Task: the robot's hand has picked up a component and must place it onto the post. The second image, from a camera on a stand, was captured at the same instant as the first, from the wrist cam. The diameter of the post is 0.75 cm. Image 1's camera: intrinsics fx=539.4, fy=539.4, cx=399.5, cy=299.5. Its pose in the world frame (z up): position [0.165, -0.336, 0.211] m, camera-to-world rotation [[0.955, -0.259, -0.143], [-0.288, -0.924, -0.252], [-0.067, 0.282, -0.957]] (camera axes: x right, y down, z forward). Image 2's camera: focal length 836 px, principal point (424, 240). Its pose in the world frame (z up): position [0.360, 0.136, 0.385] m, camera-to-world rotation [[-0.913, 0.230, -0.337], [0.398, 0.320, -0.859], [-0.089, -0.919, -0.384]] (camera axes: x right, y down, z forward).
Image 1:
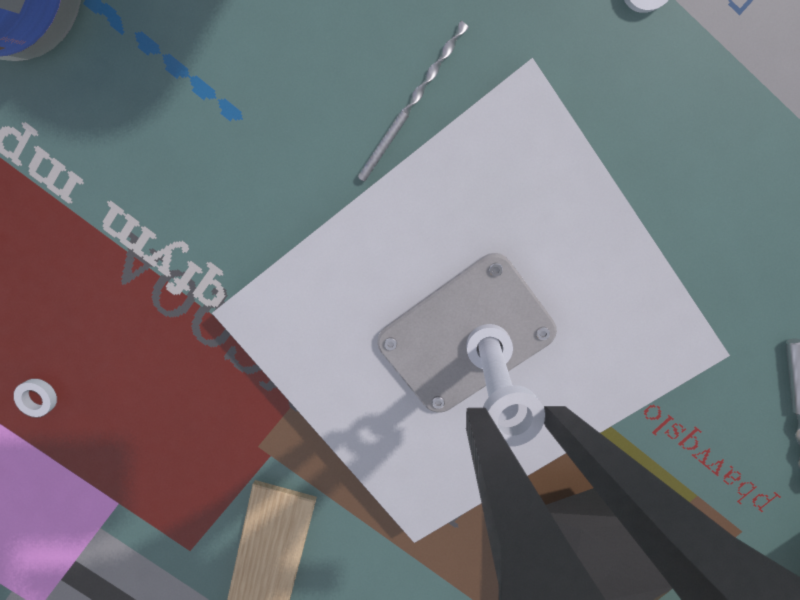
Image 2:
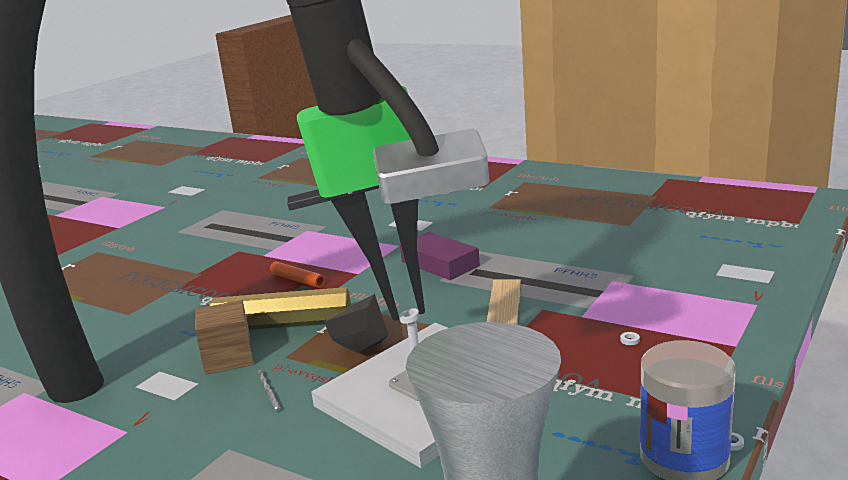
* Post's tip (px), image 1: (504, 407)
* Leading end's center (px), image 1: (510, 411)
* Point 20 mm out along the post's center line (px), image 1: (514, 447)
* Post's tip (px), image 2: (411, 322)
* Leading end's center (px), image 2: (410, 318)
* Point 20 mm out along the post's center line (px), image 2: (409, 299)
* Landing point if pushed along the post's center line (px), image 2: (410, 322)
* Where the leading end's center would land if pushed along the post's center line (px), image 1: (508, 404)

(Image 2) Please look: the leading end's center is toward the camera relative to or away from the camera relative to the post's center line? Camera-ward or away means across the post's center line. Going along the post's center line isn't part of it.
Toward

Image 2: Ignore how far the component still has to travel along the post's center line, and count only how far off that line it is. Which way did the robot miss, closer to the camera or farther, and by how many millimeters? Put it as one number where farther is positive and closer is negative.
-1.0 mm

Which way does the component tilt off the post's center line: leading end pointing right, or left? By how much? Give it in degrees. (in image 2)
11 degrees right

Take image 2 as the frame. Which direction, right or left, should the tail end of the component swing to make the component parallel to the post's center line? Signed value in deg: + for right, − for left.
11
